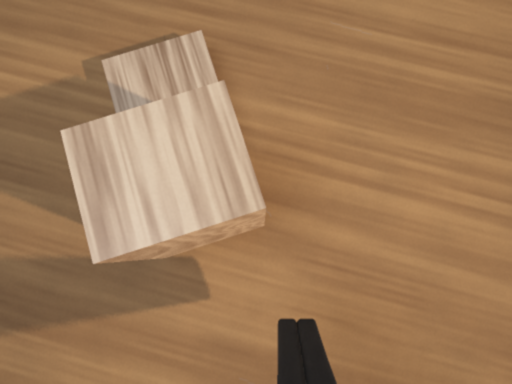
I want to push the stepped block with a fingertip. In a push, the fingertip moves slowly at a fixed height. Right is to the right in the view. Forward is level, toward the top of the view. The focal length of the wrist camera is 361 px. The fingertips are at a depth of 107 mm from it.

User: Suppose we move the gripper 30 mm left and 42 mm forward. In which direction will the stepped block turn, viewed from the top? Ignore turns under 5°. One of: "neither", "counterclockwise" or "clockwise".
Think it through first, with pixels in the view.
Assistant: The push goes from (295, 336) to (199, 194).
In the view, it goes mostly up.
The center of mass is at (183, 166). Projected to the push's height, it's at (176, 159).
The push's line passes through the center of mass.
Pushing up, through the center of mass, slides it with almost no turn.
Answer: neither
